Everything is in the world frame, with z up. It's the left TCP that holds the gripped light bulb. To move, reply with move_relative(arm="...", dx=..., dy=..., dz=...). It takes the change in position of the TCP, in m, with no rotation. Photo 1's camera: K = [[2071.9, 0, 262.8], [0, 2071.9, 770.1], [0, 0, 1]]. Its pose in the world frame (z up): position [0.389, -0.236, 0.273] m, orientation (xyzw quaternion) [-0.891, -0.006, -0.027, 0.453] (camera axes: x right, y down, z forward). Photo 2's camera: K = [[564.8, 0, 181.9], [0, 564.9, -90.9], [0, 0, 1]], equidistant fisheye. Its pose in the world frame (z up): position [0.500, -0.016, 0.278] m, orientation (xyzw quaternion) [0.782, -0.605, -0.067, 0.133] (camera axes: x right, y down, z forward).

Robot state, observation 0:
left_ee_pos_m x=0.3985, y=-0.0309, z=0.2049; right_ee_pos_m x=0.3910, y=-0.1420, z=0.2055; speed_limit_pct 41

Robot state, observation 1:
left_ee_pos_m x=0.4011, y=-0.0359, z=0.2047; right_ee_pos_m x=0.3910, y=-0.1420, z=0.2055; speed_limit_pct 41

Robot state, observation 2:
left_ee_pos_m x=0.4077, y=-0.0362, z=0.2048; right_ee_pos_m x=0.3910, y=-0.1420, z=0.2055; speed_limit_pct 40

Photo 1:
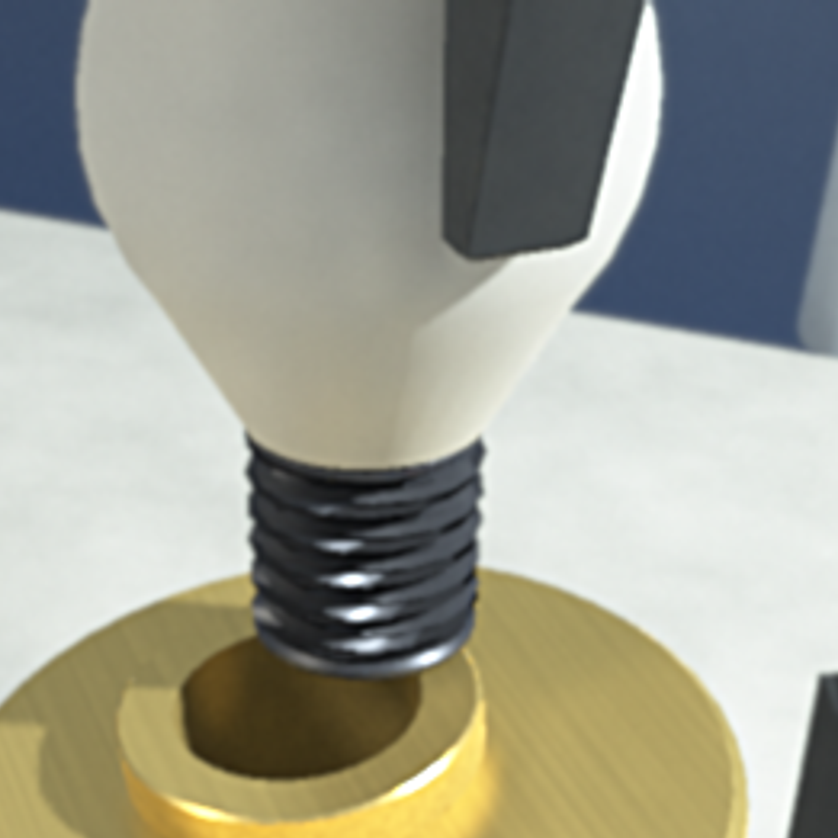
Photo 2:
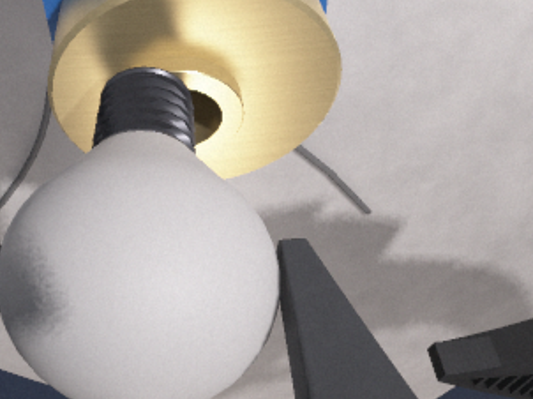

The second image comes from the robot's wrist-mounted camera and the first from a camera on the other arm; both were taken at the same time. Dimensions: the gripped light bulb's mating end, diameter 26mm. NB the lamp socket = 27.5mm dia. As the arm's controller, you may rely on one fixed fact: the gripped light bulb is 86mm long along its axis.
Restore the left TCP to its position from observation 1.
move_relative(arm="left", dx=-0.0066, dy=0.0003, dz=-0.0001)
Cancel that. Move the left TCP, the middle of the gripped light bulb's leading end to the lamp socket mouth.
move_relative(arm="left", dx=-0.0077, dy=-0.0105, dz=-0.0036)
